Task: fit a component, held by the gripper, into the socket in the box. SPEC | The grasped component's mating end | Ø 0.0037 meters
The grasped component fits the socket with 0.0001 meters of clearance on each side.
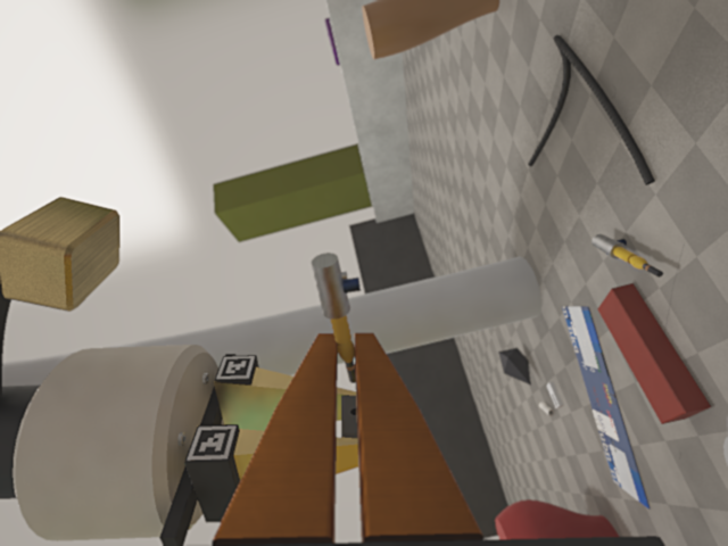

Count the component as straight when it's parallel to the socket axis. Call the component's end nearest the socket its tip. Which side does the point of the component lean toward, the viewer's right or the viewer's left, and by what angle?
The viewer's right, 7°

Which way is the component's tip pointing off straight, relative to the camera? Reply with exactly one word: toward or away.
away

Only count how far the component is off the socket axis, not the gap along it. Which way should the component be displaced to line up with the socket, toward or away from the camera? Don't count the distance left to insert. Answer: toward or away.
away

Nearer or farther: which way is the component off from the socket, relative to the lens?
Nearer
